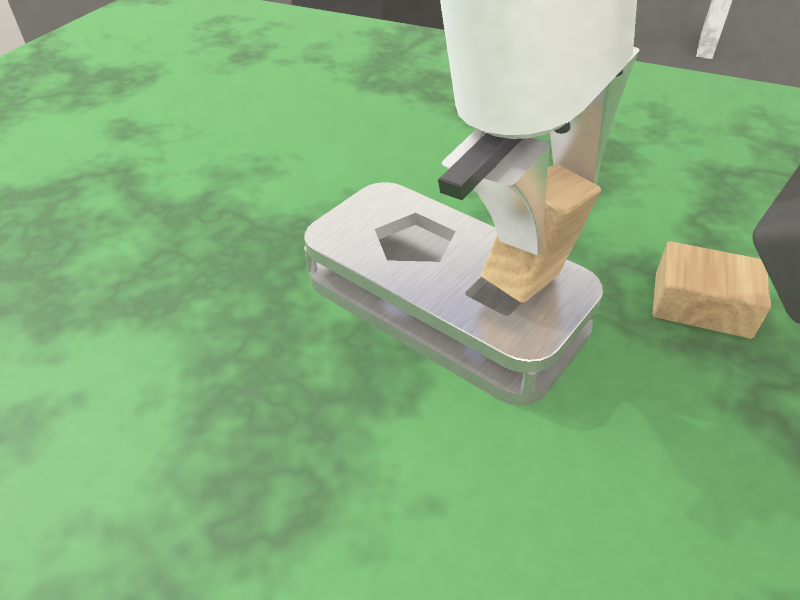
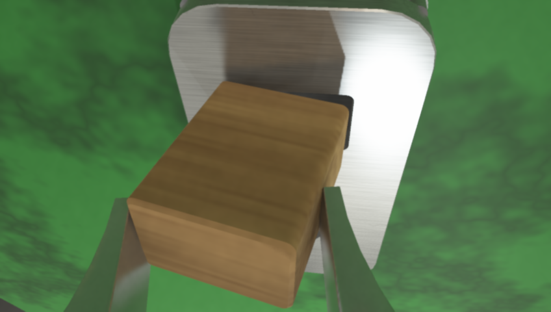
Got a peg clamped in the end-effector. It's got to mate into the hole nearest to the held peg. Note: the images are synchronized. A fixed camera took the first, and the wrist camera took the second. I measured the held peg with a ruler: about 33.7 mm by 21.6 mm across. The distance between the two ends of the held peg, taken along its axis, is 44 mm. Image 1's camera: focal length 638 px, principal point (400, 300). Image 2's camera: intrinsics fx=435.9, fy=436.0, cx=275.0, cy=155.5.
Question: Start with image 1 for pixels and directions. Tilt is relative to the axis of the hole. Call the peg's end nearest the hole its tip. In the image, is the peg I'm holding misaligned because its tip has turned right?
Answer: No
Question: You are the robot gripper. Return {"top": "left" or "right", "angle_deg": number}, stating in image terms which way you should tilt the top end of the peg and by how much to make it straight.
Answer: {"top": "left", "angle_deg": 12.2}
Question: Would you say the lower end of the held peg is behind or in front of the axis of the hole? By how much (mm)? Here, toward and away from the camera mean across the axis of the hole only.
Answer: In front, 0.9 mm
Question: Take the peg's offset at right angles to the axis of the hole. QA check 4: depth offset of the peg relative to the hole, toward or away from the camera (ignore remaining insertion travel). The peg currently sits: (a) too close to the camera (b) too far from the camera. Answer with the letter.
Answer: a
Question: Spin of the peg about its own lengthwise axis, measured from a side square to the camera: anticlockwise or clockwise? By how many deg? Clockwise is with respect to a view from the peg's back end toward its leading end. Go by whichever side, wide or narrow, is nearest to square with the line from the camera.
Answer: Clockwise, 16.6 deg
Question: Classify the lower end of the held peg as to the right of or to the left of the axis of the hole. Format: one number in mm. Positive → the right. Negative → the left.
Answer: 5.0
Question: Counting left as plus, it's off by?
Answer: -5.0 mm
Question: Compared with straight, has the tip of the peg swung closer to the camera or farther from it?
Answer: closer
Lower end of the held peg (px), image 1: (520, 275)
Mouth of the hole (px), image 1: (506, 283)
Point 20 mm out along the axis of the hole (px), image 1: (512, 247)
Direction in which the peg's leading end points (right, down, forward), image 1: [-0.23, 0.75, 0.62]
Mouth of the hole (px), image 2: (290, 121)
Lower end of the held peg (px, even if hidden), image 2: (282, 125)
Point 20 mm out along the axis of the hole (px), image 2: (281, 178)
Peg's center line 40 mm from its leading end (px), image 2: (217, 243)
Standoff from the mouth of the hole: 6.4 mm
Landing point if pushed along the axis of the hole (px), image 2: (285, 108)
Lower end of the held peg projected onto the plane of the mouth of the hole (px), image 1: (518, 286)
